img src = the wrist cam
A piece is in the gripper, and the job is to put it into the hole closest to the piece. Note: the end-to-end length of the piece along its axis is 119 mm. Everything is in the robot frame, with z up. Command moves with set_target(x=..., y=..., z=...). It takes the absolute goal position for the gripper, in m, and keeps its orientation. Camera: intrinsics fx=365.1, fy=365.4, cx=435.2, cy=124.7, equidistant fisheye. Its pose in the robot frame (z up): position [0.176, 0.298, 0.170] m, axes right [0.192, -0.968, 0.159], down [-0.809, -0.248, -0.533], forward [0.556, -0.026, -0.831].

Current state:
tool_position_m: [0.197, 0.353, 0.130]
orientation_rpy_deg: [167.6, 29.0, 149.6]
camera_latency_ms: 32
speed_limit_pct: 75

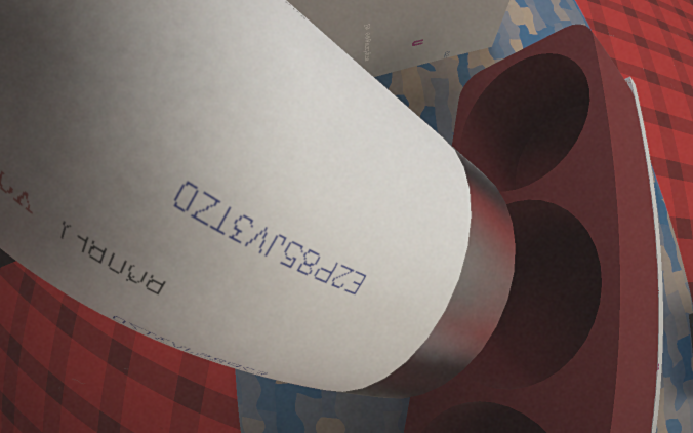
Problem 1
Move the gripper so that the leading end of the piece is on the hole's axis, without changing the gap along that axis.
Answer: set_target(x=0.201, y=0.355, z=0.127)
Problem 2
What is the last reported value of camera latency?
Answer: 32 ms
